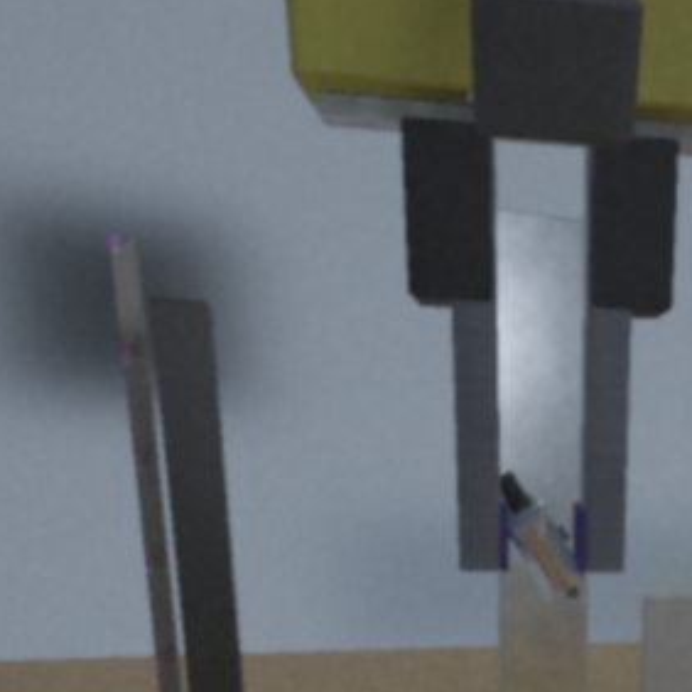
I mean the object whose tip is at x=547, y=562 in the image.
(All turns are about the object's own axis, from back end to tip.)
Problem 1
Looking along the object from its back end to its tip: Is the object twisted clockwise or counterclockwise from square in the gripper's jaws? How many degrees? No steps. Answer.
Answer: 31 degrees clockwise
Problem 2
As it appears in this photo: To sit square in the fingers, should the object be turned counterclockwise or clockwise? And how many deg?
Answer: 31 degrees clockwise
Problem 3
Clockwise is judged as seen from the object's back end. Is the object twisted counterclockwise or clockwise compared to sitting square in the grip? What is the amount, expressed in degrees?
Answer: 31 degrees clockwise
